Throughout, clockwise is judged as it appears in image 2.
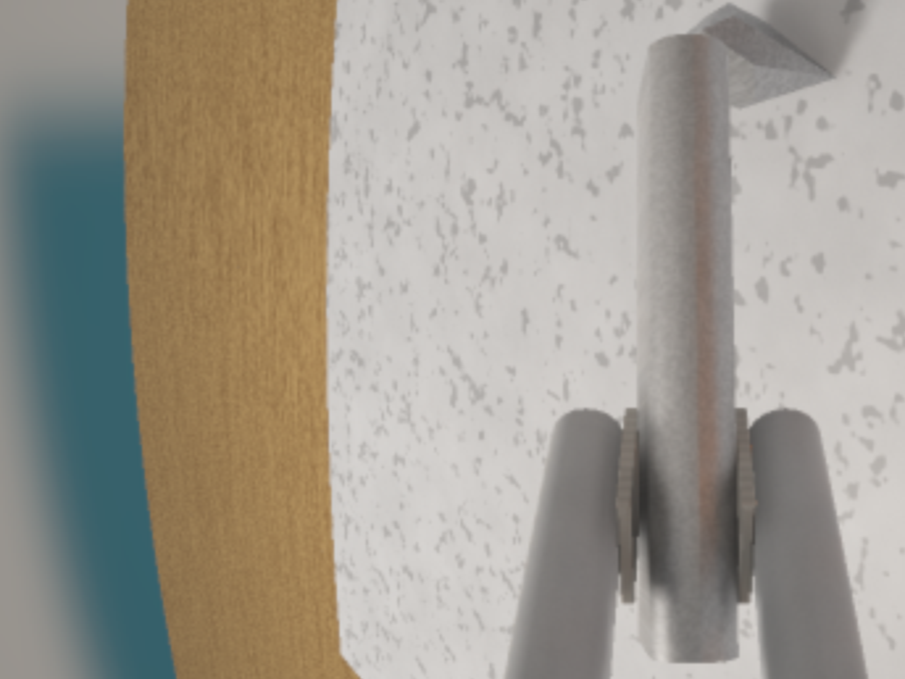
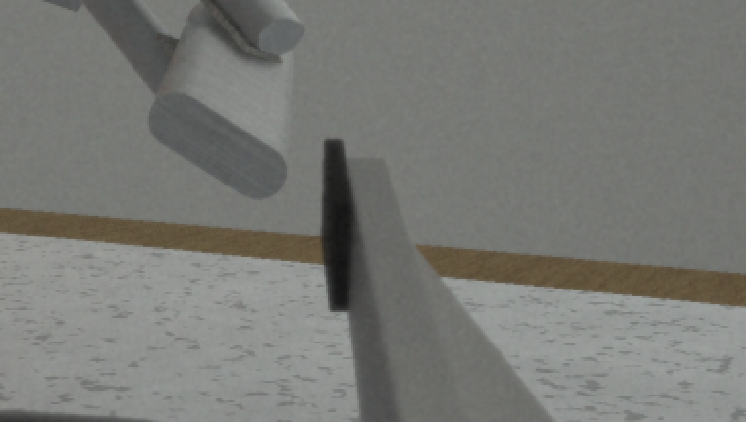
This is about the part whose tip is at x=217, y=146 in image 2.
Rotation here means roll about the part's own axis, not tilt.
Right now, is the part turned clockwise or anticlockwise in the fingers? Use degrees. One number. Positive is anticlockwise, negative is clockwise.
7
